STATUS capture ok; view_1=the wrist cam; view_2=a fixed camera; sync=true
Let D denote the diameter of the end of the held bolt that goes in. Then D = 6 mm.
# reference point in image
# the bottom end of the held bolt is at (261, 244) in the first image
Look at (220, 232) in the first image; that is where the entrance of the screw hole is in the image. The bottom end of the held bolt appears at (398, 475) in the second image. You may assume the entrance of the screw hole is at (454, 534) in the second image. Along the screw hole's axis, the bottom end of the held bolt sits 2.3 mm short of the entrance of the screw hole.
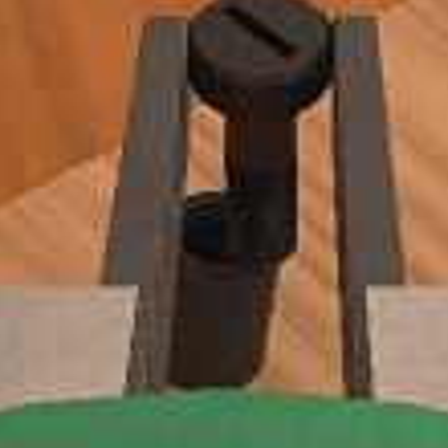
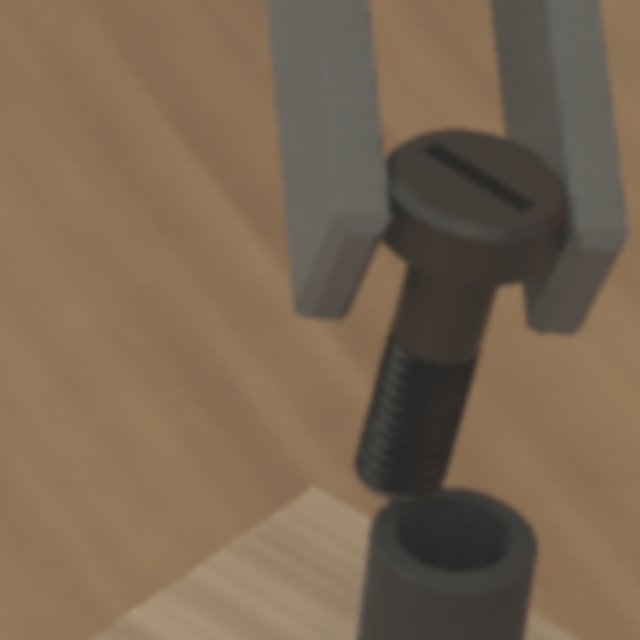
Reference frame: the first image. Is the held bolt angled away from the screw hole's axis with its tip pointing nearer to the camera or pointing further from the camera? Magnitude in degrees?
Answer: 1 degree further
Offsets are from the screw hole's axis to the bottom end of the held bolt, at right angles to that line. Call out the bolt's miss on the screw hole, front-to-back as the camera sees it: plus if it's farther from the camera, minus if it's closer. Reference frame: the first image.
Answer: -2.9 mm
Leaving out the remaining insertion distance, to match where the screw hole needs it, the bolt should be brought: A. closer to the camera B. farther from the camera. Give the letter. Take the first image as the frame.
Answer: B
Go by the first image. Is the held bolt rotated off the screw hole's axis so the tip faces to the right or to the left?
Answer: right
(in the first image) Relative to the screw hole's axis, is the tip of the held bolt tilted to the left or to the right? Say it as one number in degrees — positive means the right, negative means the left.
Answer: 7
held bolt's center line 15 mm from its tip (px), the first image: (260, 108)
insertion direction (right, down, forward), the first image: [-0.11, 0.82, 0.56]
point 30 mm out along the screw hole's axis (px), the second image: (507, 141)
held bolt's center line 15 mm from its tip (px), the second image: (450, 284)
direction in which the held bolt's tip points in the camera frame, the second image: [-0.12, 0.75, 0.64]
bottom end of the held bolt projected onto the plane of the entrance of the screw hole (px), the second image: (394, 504)
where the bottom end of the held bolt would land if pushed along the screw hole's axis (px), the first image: (258, 263)
